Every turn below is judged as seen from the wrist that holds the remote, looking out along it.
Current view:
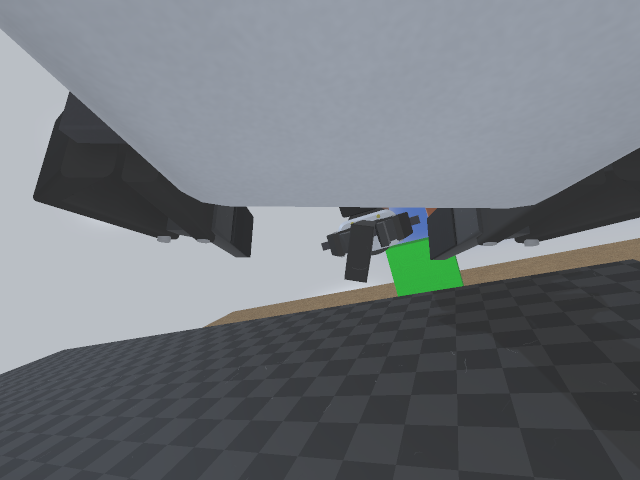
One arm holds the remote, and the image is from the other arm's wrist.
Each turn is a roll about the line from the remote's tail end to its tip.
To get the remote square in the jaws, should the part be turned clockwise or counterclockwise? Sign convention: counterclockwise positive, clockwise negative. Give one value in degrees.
-24
